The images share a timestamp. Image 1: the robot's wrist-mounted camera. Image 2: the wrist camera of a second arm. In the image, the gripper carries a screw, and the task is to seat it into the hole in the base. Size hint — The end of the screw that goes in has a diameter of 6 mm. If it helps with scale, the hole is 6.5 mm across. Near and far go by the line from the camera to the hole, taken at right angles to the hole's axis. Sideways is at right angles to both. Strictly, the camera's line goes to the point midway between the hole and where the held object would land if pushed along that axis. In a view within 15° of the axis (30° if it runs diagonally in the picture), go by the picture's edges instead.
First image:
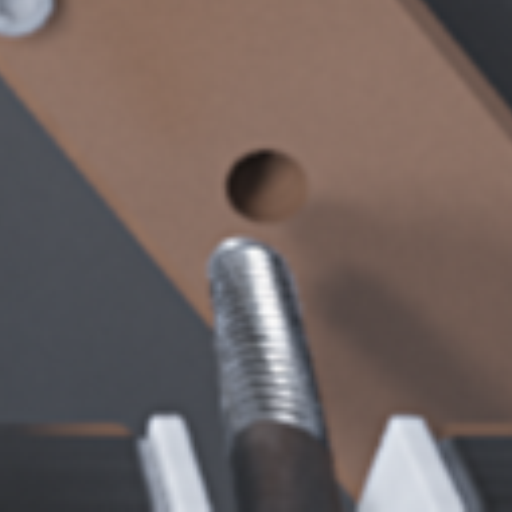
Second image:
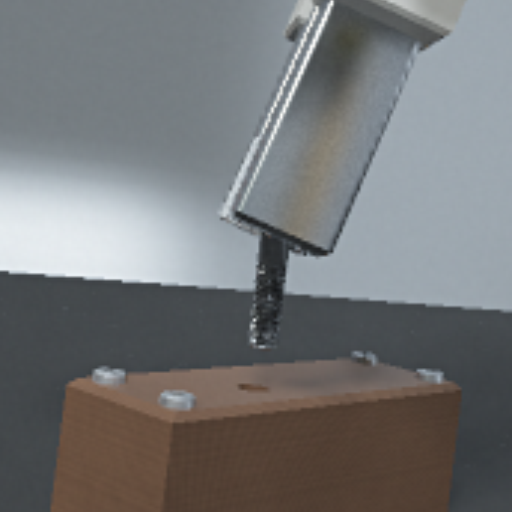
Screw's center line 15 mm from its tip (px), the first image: x=278, y=445
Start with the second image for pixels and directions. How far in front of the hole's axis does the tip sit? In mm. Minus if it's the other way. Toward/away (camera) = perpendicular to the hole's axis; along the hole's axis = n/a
4
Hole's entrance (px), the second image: x=253, y=388
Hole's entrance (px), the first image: x=266, y=186
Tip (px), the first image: x=250, y=275
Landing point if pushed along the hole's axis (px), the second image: x=256, y=393
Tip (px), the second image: x=262, y=343
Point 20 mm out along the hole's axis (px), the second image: x=265, y=287
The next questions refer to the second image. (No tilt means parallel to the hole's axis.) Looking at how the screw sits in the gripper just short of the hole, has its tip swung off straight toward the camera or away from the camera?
Its tip has swung 12° away from the camera.
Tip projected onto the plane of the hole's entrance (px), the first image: x=210, y=186
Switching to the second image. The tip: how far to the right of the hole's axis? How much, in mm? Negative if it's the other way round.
1
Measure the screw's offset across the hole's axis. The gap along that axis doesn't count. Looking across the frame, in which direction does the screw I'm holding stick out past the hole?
To the right.
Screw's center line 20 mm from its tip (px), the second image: x=274, y=245
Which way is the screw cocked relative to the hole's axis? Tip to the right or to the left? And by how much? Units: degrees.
0 degrees
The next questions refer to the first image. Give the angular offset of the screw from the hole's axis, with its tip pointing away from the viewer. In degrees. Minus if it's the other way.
7
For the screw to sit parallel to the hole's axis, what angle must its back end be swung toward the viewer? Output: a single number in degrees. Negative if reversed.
-7
